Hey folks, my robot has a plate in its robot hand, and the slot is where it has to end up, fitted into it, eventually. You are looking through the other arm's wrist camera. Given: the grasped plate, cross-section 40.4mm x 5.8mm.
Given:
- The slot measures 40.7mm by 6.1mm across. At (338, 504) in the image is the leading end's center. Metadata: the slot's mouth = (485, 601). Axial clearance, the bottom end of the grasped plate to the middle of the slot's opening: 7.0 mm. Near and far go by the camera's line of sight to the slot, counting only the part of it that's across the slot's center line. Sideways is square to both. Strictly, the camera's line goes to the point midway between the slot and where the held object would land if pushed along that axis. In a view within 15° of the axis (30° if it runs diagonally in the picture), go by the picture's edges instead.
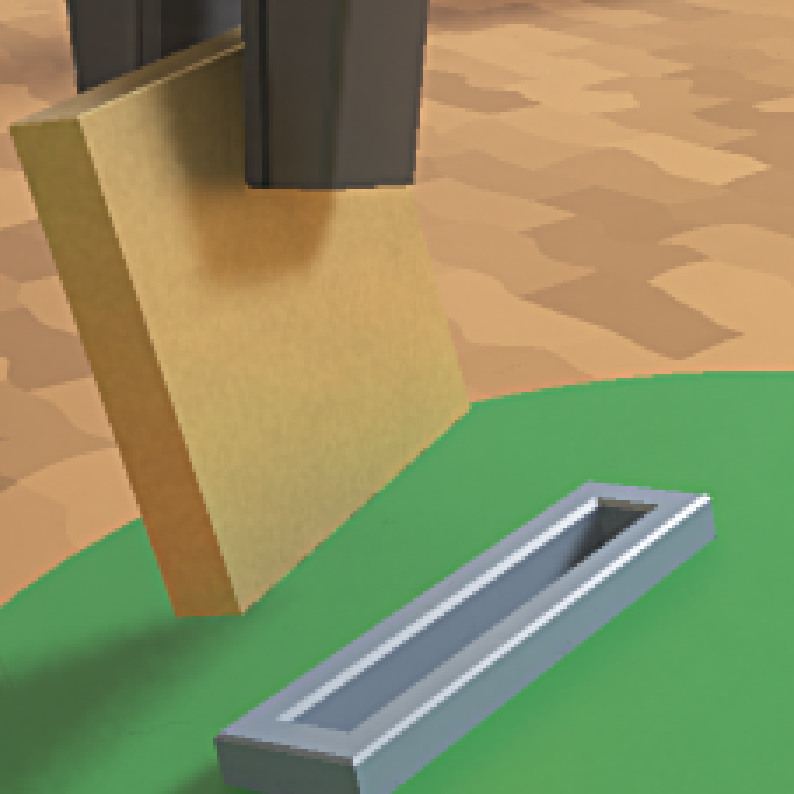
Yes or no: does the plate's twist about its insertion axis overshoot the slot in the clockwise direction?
No
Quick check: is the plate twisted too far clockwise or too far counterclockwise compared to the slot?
counterclockwise
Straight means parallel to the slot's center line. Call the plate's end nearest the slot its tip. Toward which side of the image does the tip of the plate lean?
Right
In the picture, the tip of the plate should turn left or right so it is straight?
left
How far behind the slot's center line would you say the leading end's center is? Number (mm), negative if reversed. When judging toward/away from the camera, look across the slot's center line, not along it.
11.3
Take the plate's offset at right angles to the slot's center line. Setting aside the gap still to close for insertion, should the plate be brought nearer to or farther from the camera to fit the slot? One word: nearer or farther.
nearer
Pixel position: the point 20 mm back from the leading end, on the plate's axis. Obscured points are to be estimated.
(273, 289)
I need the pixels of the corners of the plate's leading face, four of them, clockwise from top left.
(176, 619), (416, 413), (471, 410), (242, 615)
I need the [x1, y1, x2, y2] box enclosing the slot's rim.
[286, 499, 651, 727]
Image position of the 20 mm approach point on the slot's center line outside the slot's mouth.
(442, 384)
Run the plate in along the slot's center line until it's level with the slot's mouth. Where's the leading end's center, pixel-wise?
(354, 576)
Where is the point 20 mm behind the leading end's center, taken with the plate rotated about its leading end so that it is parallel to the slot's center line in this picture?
(289, 287)
